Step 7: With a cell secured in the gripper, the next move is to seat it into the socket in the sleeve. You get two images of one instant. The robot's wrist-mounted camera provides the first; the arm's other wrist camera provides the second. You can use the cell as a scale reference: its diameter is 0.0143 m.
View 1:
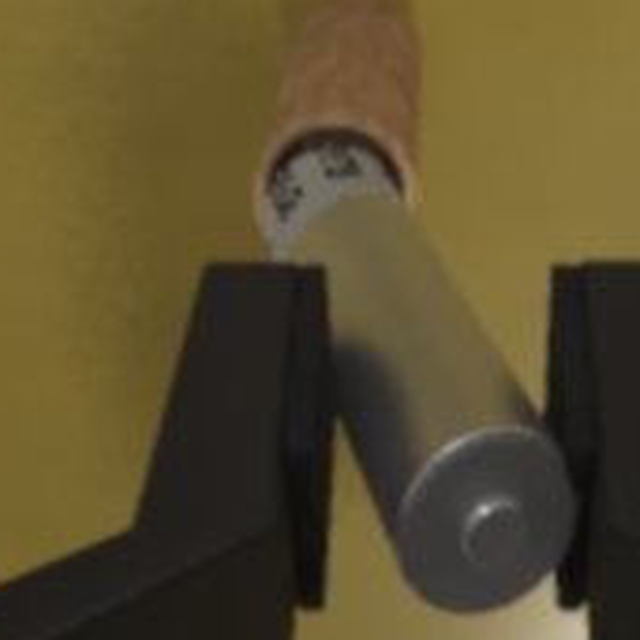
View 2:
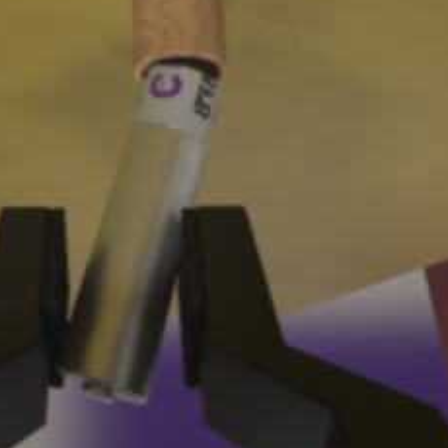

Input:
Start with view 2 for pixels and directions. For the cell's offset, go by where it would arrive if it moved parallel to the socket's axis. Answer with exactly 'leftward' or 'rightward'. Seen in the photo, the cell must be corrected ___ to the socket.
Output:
leftward
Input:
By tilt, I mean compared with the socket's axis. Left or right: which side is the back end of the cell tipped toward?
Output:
Left
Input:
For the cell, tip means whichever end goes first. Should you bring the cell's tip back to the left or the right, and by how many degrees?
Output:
The left, 18°
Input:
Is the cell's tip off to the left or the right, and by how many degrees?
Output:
The right, 18°
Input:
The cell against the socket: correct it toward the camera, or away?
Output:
away
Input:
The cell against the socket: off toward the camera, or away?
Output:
toward the camera
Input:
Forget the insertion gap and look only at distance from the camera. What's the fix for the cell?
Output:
Move it away from the camera.
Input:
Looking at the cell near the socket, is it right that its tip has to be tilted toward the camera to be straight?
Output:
Yes
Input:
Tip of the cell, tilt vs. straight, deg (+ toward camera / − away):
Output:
-3°
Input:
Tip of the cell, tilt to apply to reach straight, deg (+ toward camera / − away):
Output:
3°
